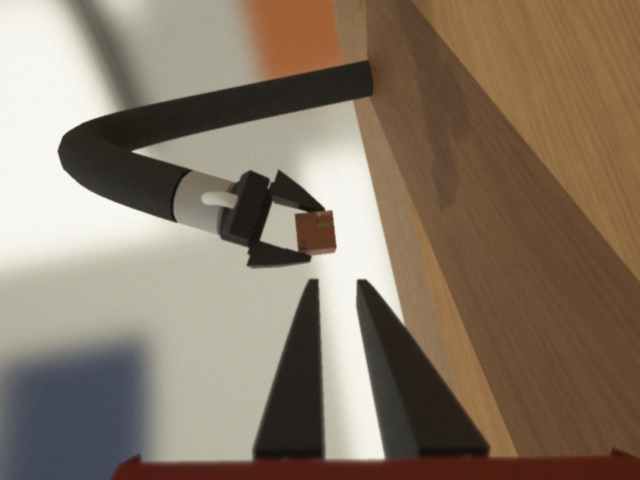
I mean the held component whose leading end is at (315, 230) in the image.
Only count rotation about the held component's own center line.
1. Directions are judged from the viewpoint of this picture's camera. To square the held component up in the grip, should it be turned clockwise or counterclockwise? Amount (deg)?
Clockwise, 23°
